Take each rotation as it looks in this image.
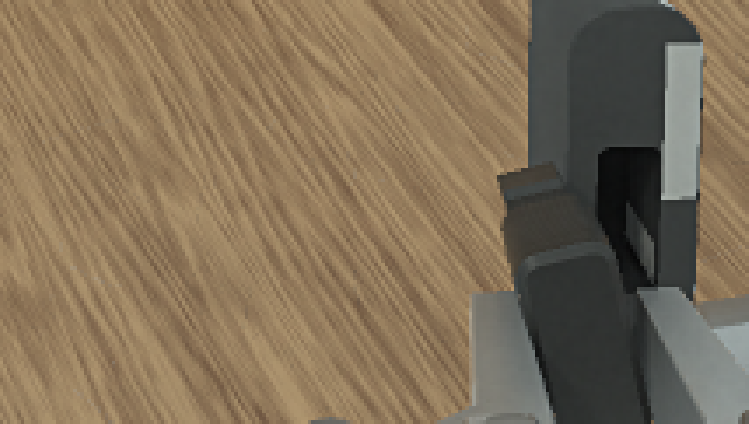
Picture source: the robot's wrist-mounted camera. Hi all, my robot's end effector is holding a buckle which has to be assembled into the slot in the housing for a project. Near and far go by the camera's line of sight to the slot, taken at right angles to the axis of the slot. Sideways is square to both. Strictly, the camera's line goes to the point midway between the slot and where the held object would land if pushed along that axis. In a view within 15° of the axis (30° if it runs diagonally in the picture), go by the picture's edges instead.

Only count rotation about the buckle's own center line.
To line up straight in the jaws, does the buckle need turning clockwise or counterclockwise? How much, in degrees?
13° clockwise
